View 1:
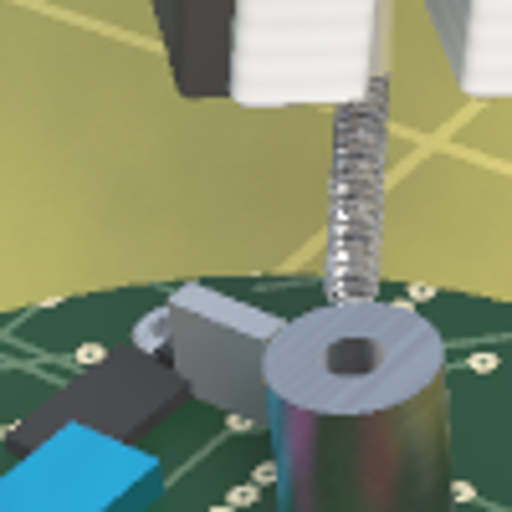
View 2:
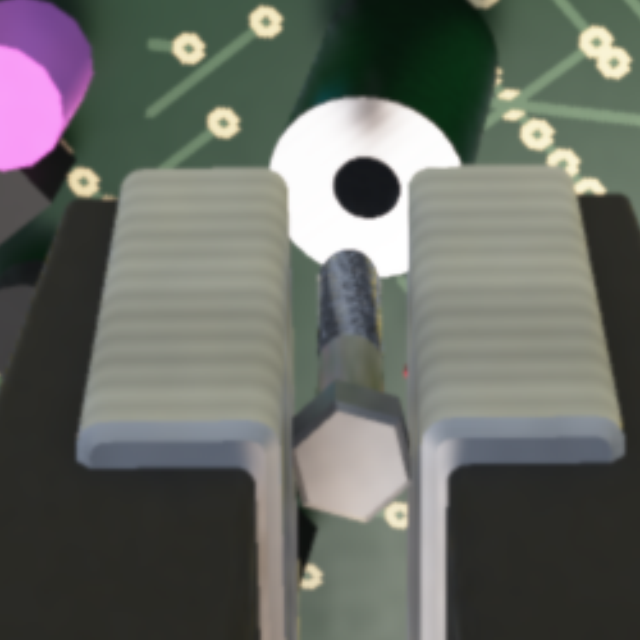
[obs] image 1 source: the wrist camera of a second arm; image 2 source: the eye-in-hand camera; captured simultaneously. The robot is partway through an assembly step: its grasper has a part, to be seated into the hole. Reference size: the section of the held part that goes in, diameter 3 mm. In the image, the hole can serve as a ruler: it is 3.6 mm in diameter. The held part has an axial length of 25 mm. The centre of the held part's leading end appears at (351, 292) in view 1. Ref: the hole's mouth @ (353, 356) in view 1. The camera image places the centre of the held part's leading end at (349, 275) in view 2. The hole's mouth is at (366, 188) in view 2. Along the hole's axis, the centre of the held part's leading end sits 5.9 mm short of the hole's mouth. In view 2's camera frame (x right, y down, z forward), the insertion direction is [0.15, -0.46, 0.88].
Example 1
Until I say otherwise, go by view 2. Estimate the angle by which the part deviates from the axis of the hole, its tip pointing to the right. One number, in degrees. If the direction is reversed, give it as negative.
-6
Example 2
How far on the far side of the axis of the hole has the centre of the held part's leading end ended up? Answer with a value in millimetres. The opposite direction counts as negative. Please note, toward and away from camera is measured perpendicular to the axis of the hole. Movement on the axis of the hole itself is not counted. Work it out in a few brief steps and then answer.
View 2: tip at (349, 275), hole at (366, 188)
View 1: tip at (351, 292), hole at (353, 356)
Let g be the gap along the axis, d the offset away from view 2's camera, and s the offset to the right in view 2
s ≈ 0.6 mm
In view 2 it looks 4.3 mm out along the axis: 0.46 g + 0.89 d = 4.3
In view 1 it looks 3.5 mm out along the axis: 0.79 g - 0.61 d - 0.1 s = 3.5
Solving: g = 5.9 mm, d = 1.8 mm
Answer: 1.8
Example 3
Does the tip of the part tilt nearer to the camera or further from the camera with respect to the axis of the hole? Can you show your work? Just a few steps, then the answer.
Tip at (349, 275)
20 mm back along its center line: (350, 419)
If it were straight, that would be at (276, 492)
The difference has a component of 85.4 px nearer to the camera
At about 19.97 px/mm, that's 85.4 / 19.97 = 4.3 mm
Its rear end leans asin(4.3 / 20) = 12° that way, so its tip points further from the camera
Answer: further
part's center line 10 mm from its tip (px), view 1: (360, 123)
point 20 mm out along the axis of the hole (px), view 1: (325, 57)
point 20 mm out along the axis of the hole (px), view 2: (299, 384)
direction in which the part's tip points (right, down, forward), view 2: [-0.01, -0.30, 0.95]
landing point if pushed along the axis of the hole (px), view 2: (366, 222)
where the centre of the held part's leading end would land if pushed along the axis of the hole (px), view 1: (359, 377)
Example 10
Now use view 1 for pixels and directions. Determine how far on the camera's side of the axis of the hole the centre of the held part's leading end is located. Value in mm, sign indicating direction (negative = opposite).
1.9
